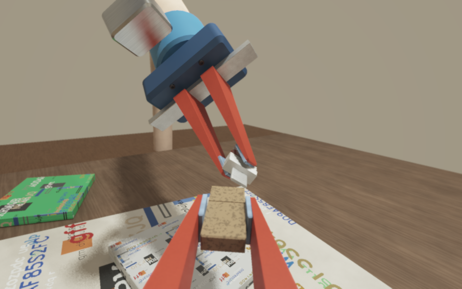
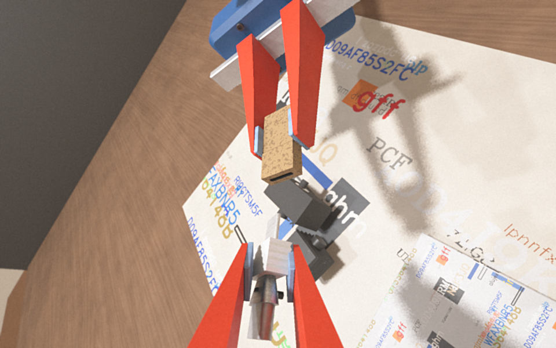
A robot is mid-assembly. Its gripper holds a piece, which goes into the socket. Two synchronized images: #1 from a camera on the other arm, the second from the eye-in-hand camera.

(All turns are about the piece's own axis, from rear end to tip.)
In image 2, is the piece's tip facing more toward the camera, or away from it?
Away

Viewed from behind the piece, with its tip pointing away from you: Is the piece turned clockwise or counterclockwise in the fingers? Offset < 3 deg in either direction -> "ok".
Clockwise

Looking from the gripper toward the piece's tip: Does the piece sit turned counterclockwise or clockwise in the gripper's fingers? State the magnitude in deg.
Clockwise, 21 deg
